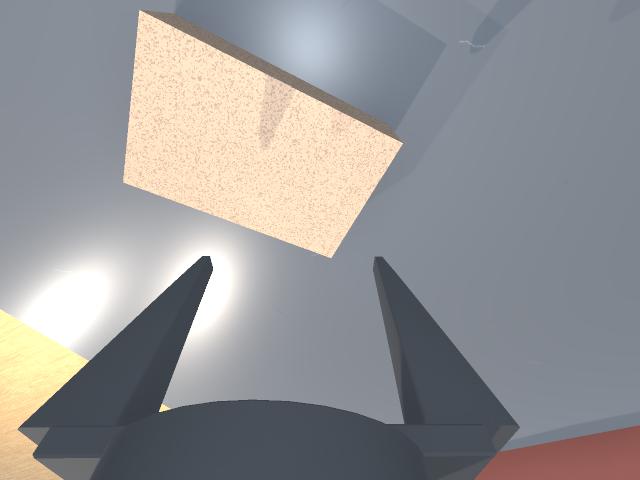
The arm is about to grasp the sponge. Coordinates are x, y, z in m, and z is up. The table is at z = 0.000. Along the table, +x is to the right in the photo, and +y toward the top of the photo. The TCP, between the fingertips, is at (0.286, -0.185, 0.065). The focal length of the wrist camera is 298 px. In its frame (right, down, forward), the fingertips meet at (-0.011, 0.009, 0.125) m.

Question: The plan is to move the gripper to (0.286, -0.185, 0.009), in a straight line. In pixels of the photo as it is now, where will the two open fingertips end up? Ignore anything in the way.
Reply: (240, 199) and (358, 200)

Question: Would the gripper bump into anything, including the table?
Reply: Yes

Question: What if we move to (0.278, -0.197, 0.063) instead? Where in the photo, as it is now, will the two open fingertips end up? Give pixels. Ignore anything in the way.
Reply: (202, 281) and (354, 281)

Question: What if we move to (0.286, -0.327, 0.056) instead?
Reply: (257, 406) and (351, 406)

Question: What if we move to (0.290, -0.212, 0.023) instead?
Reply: (250, 252) and (365, 252)

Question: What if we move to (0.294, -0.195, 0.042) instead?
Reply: (245, 248) and (380, 248)
